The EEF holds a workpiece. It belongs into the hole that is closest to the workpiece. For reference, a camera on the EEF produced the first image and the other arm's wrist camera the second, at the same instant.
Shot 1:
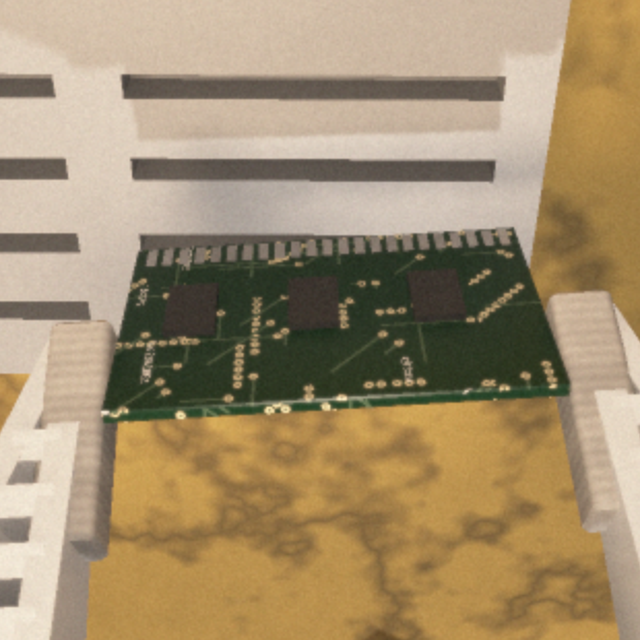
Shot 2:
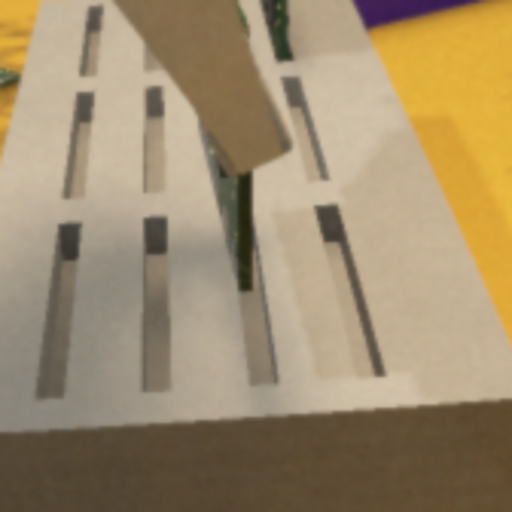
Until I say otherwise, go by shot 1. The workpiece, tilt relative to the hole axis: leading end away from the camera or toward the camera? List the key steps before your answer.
If it were straight, the workpiece would be seen about 35° from end-on
It's seen about 33° from end-on
Its rear end leans 35 - 33 = 2° toward the camera, so its leading end points away from the camera
=> away
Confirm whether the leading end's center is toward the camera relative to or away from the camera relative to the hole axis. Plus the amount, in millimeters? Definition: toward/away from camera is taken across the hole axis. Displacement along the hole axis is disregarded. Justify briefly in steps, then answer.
Shot 1: leading end at (325, 243), hole at (313, 170)
Shot 2: leading end at (222, 201), hole at (251, 287)
Let g be the gap along the axis, d the offset away from shot 1's camera, and s the offset to the right in shot 1
s ≈ 1.7 mm
In shot 1 it looks 9.3 mm out along the axis: 0.51 g + 0.86 d - 0.01 s = 9.3
In shot 2 it looks 10.8 mm out along the axis: 0.89 g - 0.02 d - 0.45 s = 10.8
Solving: g = 13.1 mm, d = 3.1 mm
=> away, 3.1 mm
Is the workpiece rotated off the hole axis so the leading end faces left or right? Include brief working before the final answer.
Leading end at (325, 243)
30 mm back along its center line: (335, 401)
If it were straight, that would be at (327, 410)
The difference has a component of 8.5 px right
At about 9.78 px/mm, that's 8.5 / 9.78 = 0.9 mm
Its rear end leans asin(0.9 / 30) = 2° that way, so its leading end points left
=> left
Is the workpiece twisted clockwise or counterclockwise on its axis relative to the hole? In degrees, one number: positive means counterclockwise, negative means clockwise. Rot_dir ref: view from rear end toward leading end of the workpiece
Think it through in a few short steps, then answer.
Across its leading end, its midline runs from (143, 254) to (509, 232)
Matched to the hole, that would run from (141, 245) to (508, 241)
So it's rolled about 3° counterclockwise
=> 3
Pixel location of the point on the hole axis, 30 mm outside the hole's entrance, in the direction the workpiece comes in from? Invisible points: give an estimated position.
(311, 307)
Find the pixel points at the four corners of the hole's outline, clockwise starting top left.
(130, 158), (496, 160), (493, 182), (132, 180)
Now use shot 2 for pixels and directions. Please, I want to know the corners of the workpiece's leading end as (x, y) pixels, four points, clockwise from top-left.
(198, 131), (210, 130), (252, 290), (238, 291)
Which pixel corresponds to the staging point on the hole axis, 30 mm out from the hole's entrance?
(238, 64)
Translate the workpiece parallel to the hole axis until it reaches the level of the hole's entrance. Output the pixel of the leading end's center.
(228, 295)
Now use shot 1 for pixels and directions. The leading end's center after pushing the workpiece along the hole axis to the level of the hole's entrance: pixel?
(325, 189)
